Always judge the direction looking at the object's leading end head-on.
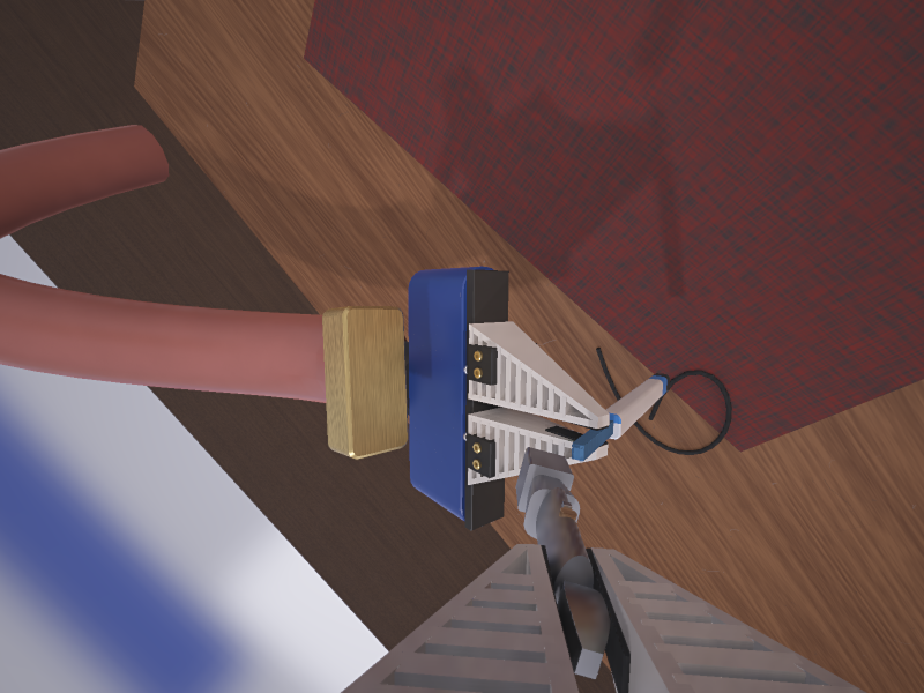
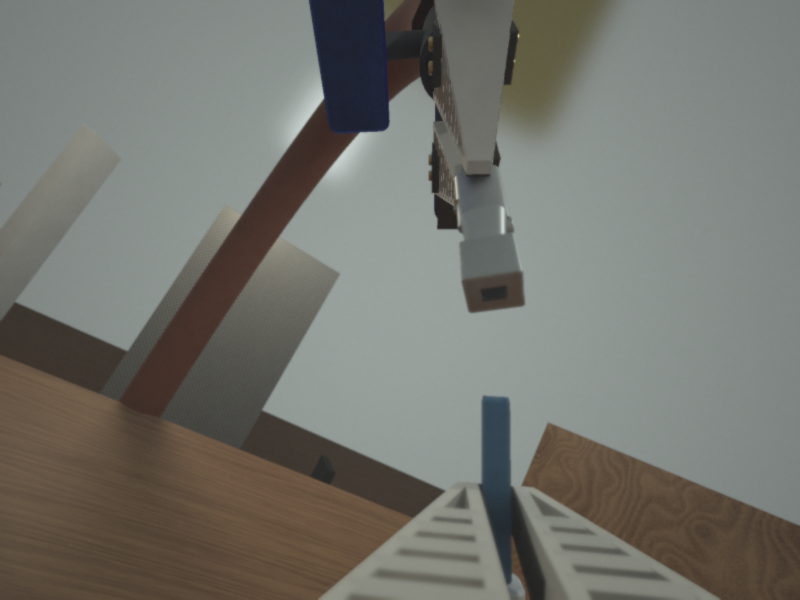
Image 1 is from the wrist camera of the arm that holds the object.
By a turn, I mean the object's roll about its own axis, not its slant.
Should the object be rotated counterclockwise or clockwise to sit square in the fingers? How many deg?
clockwise, 13°
